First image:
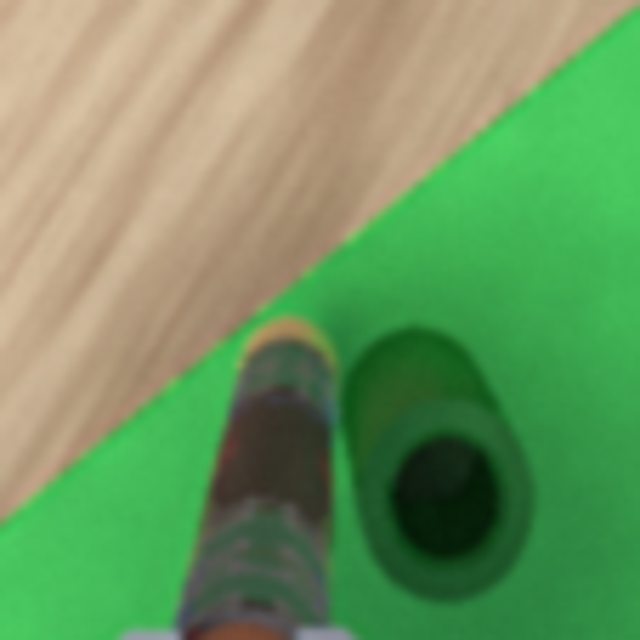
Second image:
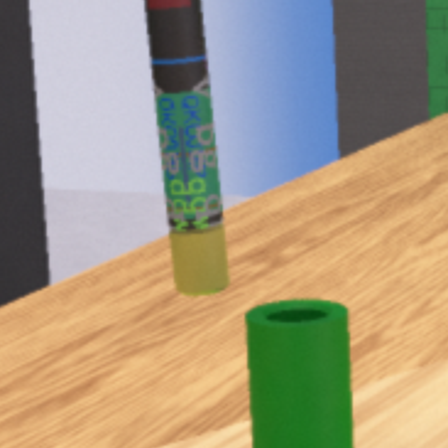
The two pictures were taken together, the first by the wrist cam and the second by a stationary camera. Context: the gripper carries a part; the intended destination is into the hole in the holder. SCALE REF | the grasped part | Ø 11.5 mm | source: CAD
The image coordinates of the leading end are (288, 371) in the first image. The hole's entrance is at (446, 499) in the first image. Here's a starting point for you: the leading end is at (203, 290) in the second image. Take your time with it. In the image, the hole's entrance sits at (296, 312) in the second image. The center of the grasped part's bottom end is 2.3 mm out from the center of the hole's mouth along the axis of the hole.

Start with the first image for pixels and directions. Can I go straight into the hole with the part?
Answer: No. Swing the part's tail end 3 deg right, pivoting on its leading end. Shift the part 19 mm right and 14 mm down in the image. Then guide it straight in.

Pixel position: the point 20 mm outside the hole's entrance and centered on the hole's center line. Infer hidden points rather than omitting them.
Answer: (462, 545)

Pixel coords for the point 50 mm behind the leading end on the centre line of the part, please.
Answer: (274, 468)

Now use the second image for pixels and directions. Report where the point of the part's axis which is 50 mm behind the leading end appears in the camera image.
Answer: (177, 49)

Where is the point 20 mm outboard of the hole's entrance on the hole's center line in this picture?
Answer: (292, 214)

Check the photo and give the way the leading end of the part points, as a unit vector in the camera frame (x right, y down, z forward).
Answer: [0.08, 0.98, 0.17]

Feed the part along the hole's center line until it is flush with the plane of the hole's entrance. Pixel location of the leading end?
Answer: (203, 300)

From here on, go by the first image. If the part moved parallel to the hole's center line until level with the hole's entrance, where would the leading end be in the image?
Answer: (287, 368)

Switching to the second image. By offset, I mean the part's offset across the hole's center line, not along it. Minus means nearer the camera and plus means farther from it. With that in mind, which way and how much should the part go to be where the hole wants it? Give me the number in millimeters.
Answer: -14 mm

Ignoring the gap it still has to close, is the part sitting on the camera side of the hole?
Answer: No

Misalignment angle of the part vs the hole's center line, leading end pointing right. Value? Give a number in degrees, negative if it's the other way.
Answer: 3

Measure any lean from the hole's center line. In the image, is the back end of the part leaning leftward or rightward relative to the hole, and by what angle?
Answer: Leftward, 3°
